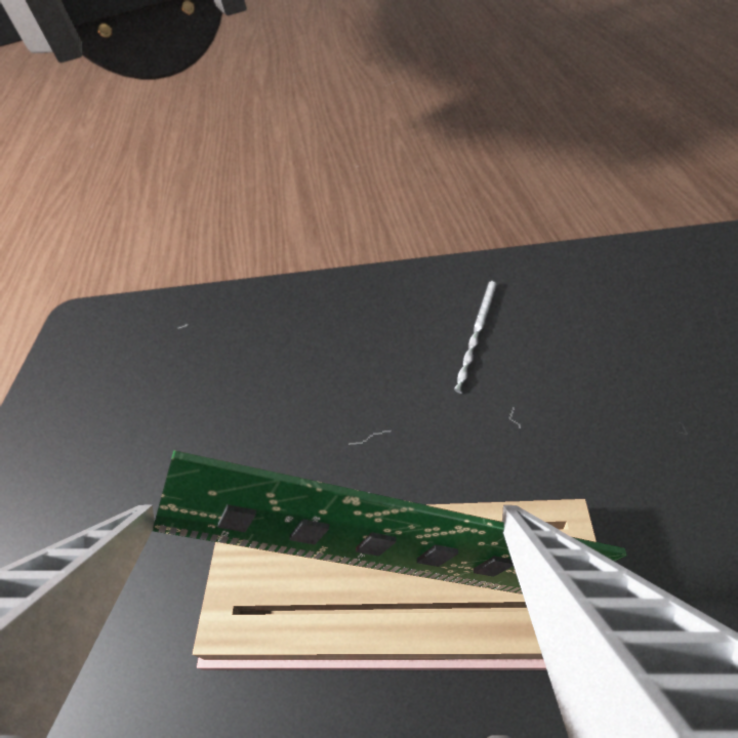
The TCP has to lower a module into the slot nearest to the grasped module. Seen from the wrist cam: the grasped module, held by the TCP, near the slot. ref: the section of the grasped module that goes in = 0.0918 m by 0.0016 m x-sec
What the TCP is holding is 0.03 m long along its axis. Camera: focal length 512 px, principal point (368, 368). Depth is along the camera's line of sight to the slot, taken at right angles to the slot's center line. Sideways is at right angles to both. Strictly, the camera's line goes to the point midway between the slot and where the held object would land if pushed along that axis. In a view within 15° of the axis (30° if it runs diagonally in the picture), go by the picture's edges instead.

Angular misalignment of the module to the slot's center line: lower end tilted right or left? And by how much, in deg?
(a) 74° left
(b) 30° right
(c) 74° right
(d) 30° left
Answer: d
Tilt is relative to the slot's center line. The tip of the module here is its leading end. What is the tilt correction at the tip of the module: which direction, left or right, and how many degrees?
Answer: Right, 30°
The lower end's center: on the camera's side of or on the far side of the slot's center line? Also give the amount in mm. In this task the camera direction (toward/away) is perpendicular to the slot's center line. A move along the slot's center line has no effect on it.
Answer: far side, 4 mm
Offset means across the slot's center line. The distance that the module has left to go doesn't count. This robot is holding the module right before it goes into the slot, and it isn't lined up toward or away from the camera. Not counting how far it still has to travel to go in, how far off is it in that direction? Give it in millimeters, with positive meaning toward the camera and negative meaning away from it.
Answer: -4 mm
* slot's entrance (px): (402, 608)
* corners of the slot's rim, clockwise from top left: (238, 605), (578, 600), (580, 610), (237, 615)
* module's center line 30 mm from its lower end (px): (431, 510)
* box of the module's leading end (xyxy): [163, 526, 528, 595]
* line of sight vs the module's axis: 30°
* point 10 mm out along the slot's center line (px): (398, 597)
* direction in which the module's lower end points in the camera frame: [-0.40, 0.60, 0.70]
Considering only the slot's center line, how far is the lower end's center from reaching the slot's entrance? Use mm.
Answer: Unclear from nearly end-on: probably 20 to 36 mm. A side view would settle it.
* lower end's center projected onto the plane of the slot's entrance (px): (381, 598)
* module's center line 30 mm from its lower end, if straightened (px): (343, 510)
